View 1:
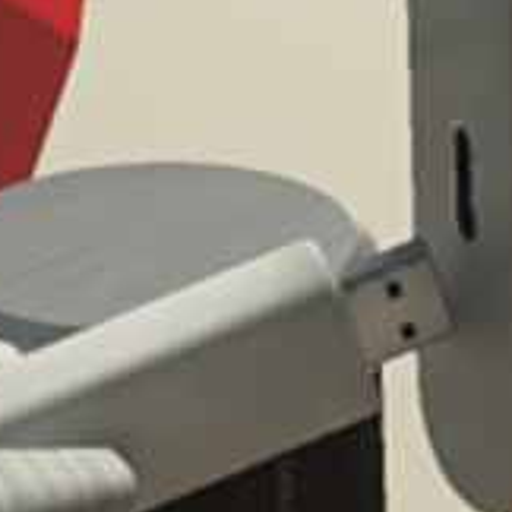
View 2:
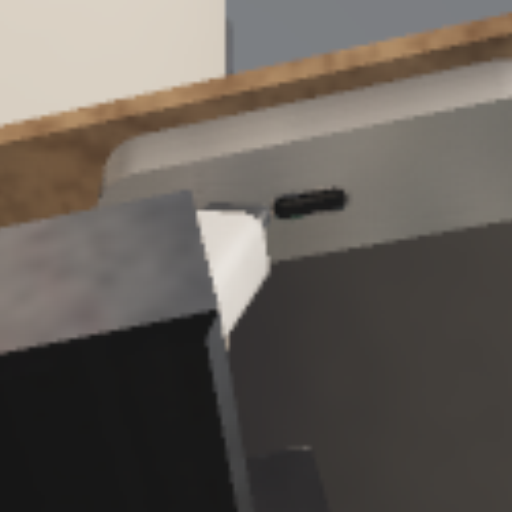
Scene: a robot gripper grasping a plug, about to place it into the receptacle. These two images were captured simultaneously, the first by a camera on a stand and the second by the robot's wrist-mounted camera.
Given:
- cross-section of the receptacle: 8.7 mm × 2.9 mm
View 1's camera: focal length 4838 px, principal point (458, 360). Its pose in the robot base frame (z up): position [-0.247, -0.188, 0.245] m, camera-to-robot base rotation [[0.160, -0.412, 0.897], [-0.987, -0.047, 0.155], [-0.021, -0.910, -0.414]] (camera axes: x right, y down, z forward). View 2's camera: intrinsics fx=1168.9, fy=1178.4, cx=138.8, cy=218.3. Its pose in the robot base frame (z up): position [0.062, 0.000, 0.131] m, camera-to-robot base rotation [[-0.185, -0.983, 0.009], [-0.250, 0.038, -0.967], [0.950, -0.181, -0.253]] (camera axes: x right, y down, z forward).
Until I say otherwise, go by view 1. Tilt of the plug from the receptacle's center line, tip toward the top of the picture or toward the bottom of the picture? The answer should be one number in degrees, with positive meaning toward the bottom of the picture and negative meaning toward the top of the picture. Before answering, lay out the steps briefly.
Tip at (439, 284)
20 mm back along its center line: (178, 394)
If it were straight, that would be at (178, 340)
The difference has a component of 54.0 px toward the bottom of the picture
At about 14.35 px/mm, that's 54.0 / 14.35 = 3.8 mm
Its back end leans asin(3.8 / 20) = 11° that way, so its tip points toward the top of the picture
=> -11

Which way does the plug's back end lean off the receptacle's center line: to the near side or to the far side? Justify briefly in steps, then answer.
If it were straight, the plug would be seen about 67° from end-on
It's seen about 84° from end-on
Its back end leans 84 - 67 = 17° to the far side, so its tip points to the near side
=> far side

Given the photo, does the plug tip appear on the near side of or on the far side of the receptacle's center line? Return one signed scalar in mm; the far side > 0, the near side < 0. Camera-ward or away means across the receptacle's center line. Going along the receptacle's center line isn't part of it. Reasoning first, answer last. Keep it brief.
View 1: tip at (439, 284), receptacle at (464, 184)
View 2: tip at (238, 212), receptacle at (309, 203)
Let g be the gap along the axis, d the offset away from view 1's camera, and s the offset downward in view 1
s ≈ 6.5 mm
In view 1 it looks 3.2 mm out along the axis: 0.92 g + 0.4 d = 3.2
In view 2 it looks 0.7 mm out along the axis: 0.59 g - 0.65 d + 0.48 s = 0.7
Solving: g = 1.3 mm, d = 4.9 mm
=> 4.9

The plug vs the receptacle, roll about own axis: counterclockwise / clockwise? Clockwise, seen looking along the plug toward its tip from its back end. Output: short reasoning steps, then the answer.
Across its tip, its midline runs from (423, 238) to (454, 329)
Matched to the receptacle, that would run from (421, 235) to (456, 331)
So it's rolled about 5° clockwise
=> clockwise
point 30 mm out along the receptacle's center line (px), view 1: (65, 267)
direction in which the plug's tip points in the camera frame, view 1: [0.92, -0.39, 0.10]
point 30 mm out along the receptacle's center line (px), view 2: (315, 391)
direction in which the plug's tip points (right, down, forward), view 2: [0.42, -0.48, 0.77]
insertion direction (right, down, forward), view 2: [0.10, -0.60, 0.79]
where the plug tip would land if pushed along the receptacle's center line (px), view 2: (238, 205)
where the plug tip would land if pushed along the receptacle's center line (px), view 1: (456, 280)
